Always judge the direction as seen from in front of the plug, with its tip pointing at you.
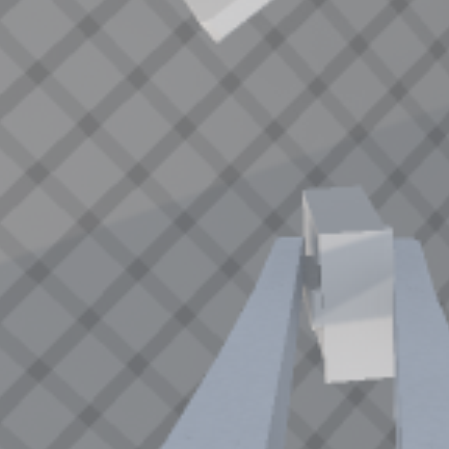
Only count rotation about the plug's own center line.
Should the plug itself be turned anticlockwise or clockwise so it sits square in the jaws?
Anticlockwise
